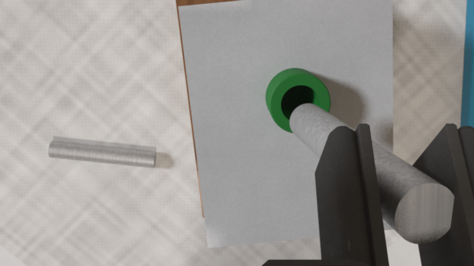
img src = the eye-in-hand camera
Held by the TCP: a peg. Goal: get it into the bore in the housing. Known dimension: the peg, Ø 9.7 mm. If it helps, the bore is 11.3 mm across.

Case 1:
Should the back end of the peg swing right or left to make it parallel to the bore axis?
left

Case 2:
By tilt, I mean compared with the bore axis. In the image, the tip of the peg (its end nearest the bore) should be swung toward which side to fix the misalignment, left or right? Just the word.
right

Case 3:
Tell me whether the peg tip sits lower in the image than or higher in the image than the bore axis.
lower

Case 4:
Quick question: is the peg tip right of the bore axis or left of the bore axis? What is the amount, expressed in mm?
0 mm

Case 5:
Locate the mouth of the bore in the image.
(300, 104)

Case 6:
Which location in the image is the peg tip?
(307, 121)

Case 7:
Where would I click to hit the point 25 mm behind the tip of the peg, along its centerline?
(340, 147)

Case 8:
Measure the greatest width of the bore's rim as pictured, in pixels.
39

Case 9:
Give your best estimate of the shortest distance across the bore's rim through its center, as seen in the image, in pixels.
37

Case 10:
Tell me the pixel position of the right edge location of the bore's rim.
(319, 104)

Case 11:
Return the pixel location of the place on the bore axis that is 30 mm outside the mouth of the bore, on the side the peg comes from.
(321, 130)

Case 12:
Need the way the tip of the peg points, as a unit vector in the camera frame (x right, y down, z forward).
[-0.15, -0.26, 0.95]

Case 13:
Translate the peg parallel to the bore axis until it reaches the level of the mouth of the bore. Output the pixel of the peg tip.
(300, 111)

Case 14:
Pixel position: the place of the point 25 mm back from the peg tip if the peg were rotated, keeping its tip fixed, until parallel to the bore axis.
(327, 148)

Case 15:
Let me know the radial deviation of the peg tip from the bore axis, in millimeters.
2
